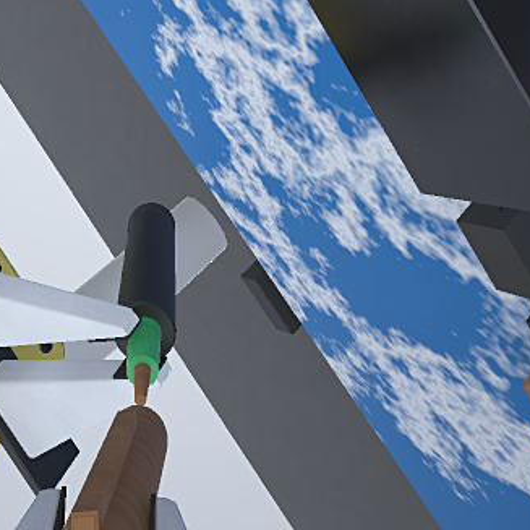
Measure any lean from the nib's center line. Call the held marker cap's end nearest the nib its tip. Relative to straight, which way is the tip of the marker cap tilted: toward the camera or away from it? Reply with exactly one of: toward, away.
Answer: away

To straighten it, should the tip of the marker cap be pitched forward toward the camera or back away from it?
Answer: The tip should be pitched forward toward the camera.

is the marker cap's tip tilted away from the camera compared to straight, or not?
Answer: yes

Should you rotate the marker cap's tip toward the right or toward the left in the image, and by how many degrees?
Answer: Toward the left, 6°

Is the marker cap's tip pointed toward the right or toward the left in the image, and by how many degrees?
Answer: Toward the right, 6°

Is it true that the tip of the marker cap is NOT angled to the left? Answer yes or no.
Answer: yes
